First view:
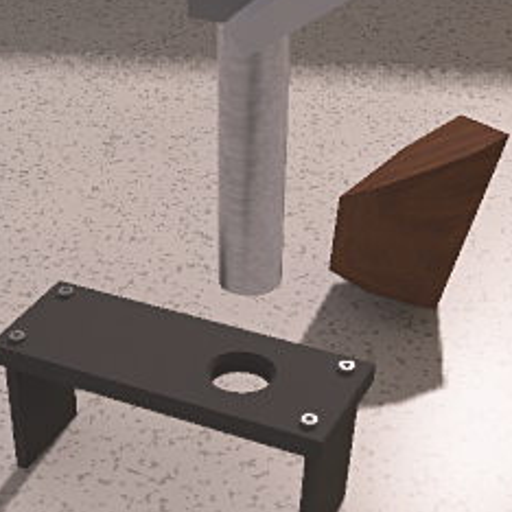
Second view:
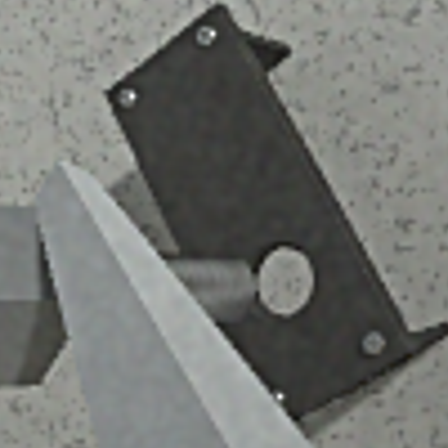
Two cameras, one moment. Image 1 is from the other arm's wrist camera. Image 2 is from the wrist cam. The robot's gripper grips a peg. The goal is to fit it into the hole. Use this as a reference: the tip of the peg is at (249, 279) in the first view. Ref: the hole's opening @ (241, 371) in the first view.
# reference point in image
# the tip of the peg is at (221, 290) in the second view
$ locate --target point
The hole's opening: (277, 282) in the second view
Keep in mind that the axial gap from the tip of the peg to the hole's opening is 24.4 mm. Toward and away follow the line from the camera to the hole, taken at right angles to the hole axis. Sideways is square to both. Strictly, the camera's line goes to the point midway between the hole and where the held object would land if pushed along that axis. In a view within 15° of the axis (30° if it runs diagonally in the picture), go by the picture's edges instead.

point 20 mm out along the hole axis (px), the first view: (244, 296)
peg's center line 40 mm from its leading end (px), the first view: (253, 98)
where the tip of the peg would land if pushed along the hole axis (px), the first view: (244, 371)
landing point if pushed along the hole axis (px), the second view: (280, 284)
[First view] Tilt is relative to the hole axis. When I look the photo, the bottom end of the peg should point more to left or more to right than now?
left
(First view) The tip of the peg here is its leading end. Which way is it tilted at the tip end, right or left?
right
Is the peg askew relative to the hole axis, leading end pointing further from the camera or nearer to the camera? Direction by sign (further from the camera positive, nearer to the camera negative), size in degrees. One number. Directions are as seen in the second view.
-1
